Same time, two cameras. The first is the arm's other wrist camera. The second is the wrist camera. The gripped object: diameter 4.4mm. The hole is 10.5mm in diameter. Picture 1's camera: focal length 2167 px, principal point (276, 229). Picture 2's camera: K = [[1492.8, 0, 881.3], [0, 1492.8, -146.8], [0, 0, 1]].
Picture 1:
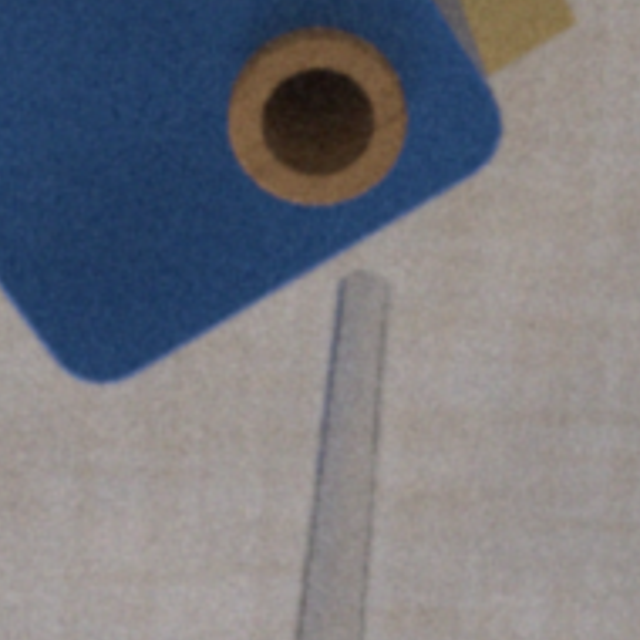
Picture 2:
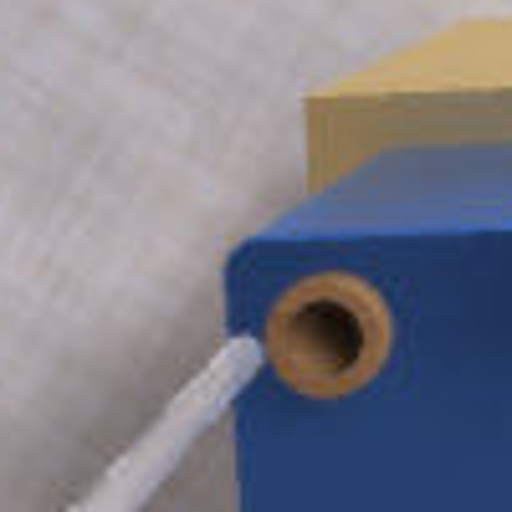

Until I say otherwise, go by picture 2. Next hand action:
Tilt the gripped object's rear end 6° left, pivoting on its tip. Shift the gripped object 7.0 mm down in the image. Then slide it straight in.
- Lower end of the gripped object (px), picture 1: (364, 293)
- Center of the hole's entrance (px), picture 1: (318, 122)
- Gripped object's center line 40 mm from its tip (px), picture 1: (337, 565)
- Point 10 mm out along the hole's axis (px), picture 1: (322, 159)
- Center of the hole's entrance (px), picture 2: (323, 339)
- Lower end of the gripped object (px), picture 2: (244, 354)
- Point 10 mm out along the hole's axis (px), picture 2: (292, 368)
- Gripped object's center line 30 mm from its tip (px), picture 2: (139, 471)
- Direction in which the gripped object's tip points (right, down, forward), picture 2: [-0.09, -0.04, 1.00]
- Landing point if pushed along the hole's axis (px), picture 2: (327, 286)
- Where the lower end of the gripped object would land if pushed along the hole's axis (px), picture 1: (349, 188)
